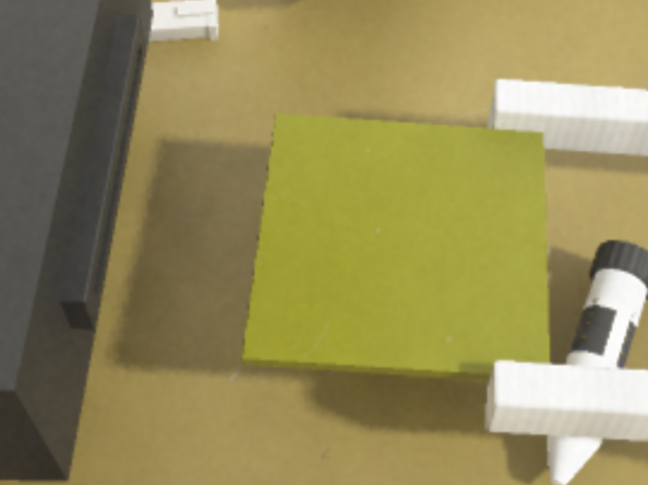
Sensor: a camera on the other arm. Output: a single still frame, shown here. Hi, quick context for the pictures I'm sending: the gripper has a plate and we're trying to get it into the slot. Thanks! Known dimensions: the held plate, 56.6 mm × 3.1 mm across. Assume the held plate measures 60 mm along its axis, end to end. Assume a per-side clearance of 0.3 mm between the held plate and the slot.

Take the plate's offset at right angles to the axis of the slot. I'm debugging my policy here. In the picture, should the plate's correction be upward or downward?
Upward

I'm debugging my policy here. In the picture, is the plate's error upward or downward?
Downward

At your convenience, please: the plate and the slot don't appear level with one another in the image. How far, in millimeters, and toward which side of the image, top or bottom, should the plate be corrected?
Toward the top, 13 mm

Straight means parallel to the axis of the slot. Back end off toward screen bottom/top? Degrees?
Toward screen bottom, 2°

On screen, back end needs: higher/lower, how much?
Higher, 2°
